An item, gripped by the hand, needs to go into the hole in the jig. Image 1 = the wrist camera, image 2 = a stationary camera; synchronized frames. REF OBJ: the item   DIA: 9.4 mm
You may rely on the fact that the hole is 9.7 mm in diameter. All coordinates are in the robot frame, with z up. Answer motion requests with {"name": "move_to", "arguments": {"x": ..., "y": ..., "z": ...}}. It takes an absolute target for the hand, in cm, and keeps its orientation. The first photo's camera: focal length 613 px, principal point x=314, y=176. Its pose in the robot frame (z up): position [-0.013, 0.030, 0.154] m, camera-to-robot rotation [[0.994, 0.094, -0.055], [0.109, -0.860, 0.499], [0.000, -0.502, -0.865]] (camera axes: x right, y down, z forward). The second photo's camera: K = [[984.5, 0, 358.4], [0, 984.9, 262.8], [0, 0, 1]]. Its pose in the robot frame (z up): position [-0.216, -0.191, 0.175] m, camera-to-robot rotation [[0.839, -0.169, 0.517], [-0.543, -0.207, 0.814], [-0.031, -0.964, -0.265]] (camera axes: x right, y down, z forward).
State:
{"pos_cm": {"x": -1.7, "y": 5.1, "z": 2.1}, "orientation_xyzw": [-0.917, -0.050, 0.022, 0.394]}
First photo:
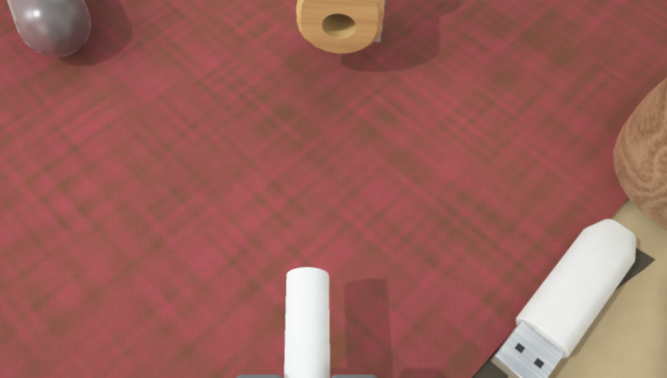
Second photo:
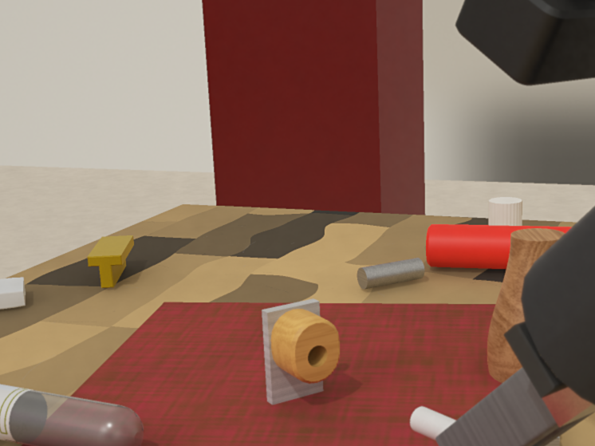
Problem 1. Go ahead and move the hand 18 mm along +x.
{"name": "move_to", "arguments": {"x": 0.1, "y": 5.1, "z": 2.1}}

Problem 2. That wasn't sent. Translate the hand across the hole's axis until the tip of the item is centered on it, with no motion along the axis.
{"name": "move_to", "arguments": {"x": -1.7, "y": 5.1, "z": 2.3}}
